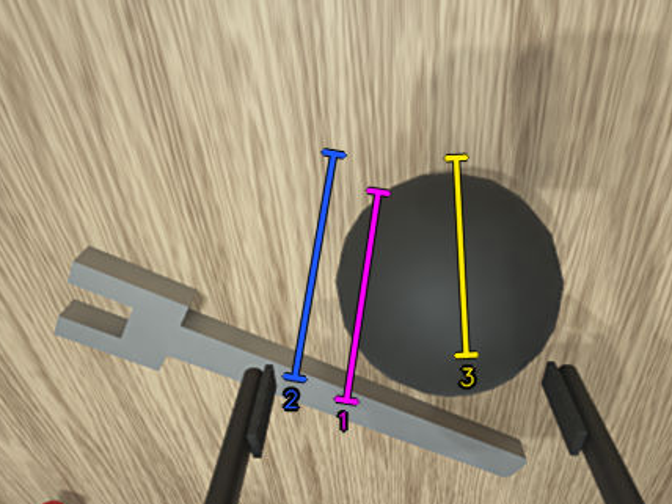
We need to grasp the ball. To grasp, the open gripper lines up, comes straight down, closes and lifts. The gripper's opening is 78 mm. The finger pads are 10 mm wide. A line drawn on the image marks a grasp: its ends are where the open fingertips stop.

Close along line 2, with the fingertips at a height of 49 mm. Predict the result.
The fingers miss it, and close on air.
